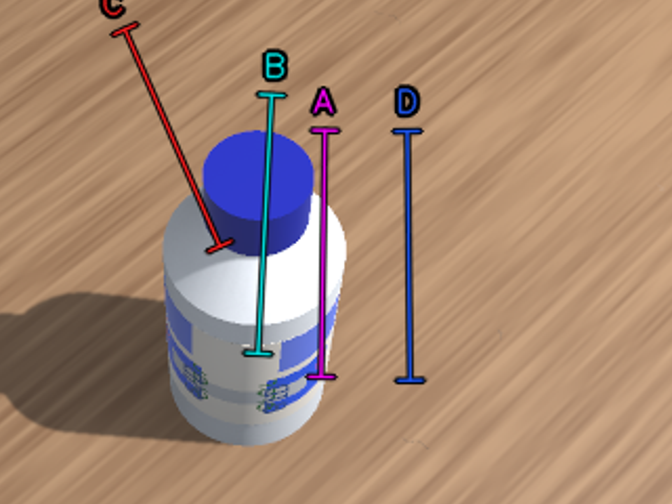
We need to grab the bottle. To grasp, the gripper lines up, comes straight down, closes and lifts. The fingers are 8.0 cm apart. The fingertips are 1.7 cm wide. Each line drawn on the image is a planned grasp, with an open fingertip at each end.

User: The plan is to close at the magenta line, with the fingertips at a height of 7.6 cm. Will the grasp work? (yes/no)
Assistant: no
